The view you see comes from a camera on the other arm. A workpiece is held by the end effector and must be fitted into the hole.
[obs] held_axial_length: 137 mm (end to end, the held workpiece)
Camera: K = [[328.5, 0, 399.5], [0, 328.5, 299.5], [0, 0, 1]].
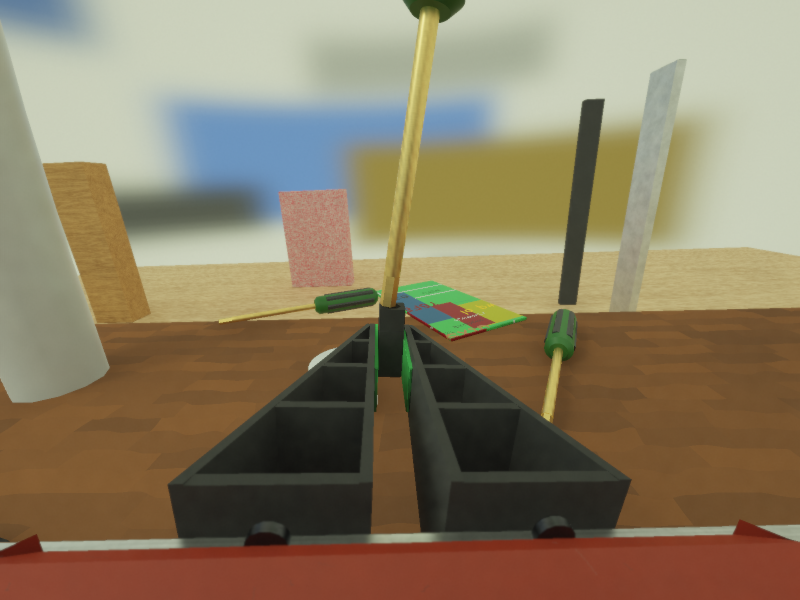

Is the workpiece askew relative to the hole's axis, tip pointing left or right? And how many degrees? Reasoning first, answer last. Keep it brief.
Tip at [387, 305]
50 mm back along its center line: [412, 133]
If it were straight, that would be at [395, 131]
The difference has a component of 17.0 px right
At about 3.67 px/mm, that's 17.0 / 3.67 = 4.6 mm
Its tail end leans asin(4.6 / 50) = 5° that way, so its tip points left
=> 5 degrees left

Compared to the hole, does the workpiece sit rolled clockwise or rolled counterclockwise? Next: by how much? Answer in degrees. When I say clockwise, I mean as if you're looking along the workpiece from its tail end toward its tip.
Unclear from this view: probably between 24 degrees clockwise and 6 degrees counterclockwise. A closer look or another angle would help.
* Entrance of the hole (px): [392, 305]
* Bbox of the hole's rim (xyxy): [383, 303, 400, 308]
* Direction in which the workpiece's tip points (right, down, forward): [-0.15, 0.95, 0.29]

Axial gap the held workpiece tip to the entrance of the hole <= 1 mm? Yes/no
Yes
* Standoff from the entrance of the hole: 0.3 mm
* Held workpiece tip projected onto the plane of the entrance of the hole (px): [387, 306]
